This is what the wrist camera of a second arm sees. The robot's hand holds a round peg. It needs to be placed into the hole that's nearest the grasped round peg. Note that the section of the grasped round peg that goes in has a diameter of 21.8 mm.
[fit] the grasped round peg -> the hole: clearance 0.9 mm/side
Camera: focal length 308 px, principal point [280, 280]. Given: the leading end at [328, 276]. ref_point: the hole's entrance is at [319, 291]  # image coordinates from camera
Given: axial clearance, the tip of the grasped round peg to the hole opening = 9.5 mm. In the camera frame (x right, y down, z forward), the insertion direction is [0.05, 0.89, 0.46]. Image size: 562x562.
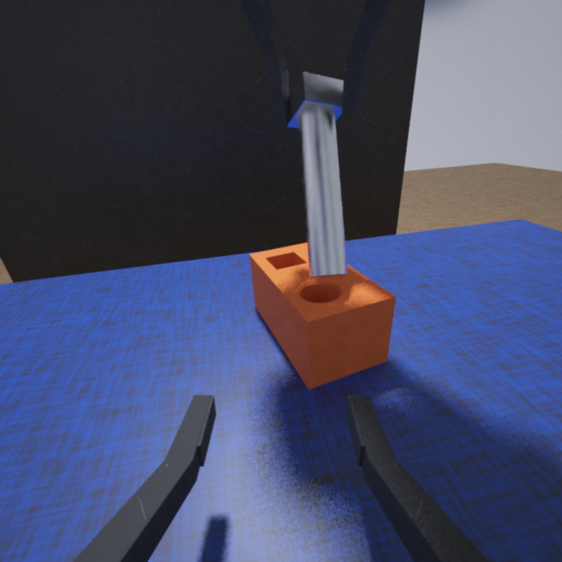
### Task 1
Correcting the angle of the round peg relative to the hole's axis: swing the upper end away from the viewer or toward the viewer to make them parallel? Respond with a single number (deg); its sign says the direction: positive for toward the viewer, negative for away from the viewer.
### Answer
31
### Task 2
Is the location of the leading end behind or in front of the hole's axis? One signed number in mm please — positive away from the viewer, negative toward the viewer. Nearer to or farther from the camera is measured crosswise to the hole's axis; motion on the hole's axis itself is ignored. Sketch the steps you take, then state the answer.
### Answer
Leading end at [328, 276], hole at [319, 291]
Gap along the axis ≈ 9.5 mm
Pushed straight in, it lands at [328, 290]
Its miss has a component of 0.8 px away from the viewer
Scale that way ≈ 0.83 px/mm
Offset = 0.8 / 0.83 = 1.0 mm
Final answer: 1.0
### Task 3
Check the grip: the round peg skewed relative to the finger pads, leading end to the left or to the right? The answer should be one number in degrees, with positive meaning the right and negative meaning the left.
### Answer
18
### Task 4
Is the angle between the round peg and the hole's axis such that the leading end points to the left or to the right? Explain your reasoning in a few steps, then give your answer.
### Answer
Leading end at [328, 276]
50 mm back along its center line: [321, 191]
If it were straight, that would be at [330, 187]
The difference has a component of 7.9 px to the left
At about 1.85 px/mm, that's 7.9 / 1.85 = 4.3 mm
Its upper end leans asin(4.3 / 50) = 5° that way, so its leading end points to the right
Final answer: right
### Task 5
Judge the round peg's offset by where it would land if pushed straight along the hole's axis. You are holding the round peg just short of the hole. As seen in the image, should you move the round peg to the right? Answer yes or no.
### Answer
No
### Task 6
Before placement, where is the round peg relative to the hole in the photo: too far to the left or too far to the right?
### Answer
It's too far to the right.
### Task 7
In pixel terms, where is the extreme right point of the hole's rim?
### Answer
[339, 291]
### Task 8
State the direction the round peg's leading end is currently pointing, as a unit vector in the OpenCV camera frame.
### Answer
[0.07, 1.00, -0.07]
